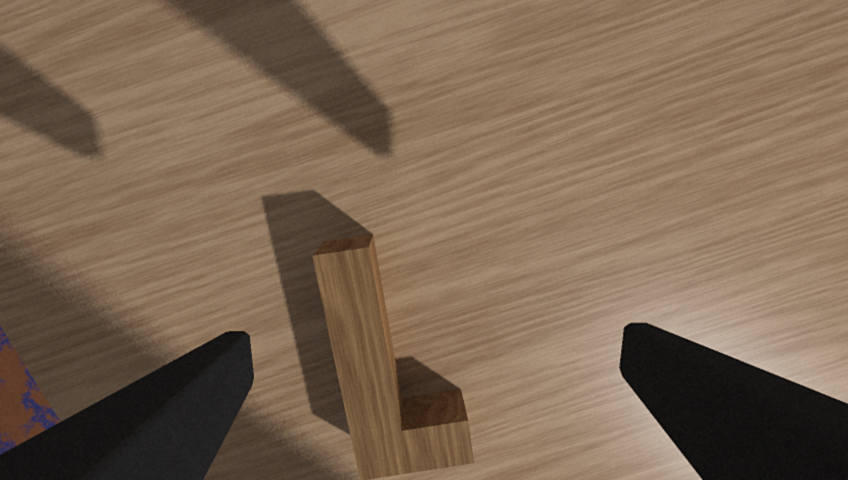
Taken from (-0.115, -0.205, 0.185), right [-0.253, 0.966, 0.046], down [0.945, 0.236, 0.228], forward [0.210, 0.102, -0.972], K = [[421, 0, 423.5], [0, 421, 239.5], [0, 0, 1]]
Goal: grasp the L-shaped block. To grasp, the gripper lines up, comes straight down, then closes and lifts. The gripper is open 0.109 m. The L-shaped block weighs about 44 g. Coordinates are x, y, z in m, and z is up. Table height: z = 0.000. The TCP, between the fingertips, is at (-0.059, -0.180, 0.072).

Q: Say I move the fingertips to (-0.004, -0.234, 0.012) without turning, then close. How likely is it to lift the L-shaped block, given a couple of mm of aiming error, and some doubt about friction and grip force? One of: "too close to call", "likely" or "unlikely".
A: likely

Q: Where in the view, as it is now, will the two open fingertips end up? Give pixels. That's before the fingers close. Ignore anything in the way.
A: (155, 372) and (402, 366)

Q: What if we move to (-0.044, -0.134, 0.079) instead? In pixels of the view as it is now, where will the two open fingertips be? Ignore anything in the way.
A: (394, 448) and (753, 435)

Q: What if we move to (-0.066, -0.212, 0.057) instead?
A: (168, 292) and (513, 286)

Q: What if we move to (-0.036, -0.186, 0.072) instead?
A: (217, 421) and (575, 410)

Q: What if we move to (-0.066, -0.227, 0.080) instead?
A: (59, 310) and (481, 302)
